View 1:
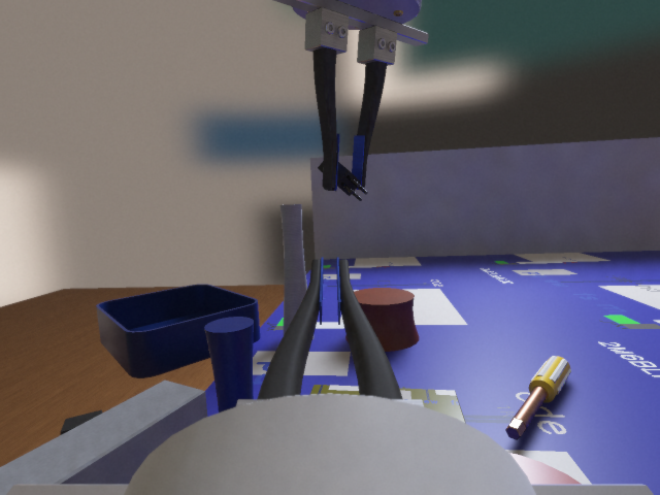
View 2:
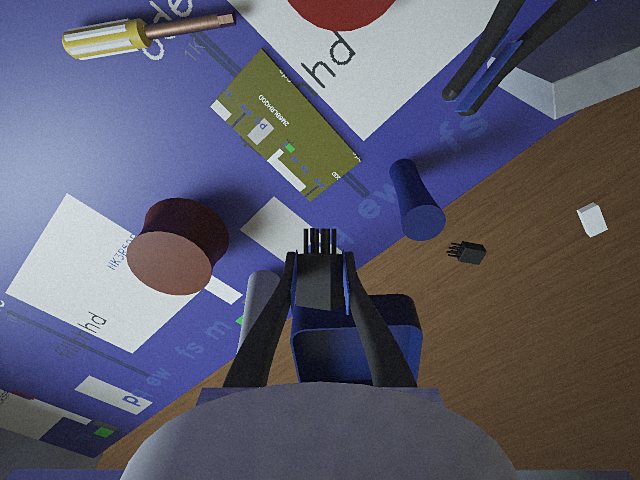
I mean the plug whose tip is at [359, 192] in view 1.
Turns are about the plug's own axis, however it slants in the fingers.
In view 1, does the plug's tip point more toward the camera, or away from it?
Toward

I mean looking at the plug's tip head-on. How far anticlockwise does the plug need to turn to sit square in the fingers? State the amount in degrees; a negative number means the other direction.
31.0

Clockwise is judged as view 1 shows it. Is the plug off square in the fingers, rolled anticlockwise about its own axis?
No

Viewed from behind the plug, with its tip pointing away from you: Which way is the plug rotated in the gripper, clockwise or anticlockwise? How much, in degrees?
Anticlockwise, 31.0°
